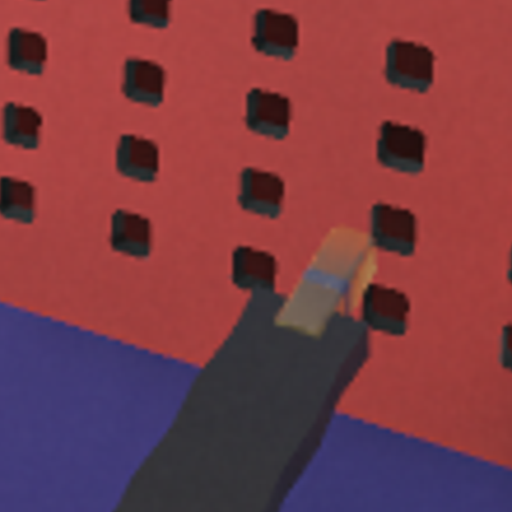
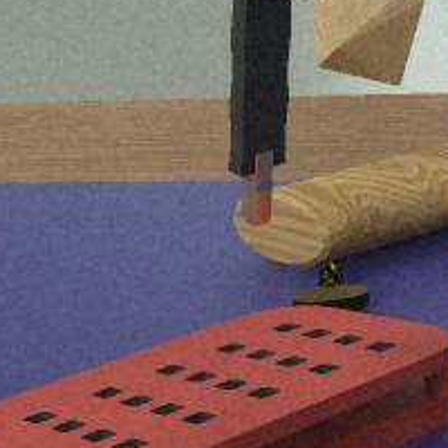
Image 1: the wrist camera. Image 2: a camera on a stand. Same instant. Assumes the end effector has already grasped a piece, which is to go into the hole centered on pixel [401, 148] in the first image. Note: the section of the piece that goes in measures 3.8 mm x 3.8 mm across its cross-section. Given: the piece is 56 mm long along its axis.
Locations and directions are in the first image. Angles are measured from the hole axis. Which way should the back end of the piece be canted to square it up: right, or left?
It should be canted right.
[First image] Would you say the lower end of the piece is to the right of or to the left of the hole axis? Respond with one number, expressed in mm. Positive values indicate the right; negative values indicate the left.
3
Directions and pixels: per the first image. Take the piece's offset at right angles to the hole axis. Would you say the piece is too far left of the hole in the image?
No
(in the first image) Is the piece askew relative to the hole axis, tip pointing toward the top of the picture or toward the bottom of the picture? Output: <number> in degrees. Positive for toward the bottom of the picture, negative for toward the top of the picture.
-17
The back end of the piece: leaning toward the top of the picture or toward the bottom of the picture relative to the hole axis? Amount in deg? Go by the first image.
down, 17 degrees
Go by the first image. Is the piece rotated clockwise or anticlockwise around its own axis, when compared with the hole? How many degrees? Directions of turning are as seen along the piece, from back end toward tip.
0 degrees
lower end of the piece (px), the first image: (356, 245)
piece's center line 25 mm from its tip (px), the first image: (224, 466)
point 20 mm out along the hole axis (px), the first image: (326, 228)
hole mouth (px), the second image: (260, 354)
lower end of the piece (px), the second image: (256, 220)
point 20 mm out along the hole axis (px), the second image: (243, 233)
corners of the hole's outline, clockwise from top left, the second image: (242, 356), (261, 349), (278, 352), (259, 360)
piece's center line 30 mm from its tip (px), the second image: (261, 33)
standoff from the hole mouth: 21 mm
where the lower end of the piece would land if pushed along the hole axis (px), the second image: (274, 349)
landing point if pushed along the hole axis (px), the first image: (433, 156)
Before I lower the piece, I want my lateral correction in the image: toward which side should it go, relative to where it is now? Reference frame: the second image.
The left.
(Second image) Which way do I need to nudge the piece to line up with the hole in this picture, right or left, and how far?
Left, 2 mm
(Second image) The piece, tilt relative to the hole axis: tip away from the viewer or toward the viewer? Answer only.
away
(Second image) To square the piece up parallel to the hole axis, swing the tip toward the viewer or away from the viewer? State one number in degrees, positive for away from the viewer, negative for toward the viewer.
-15
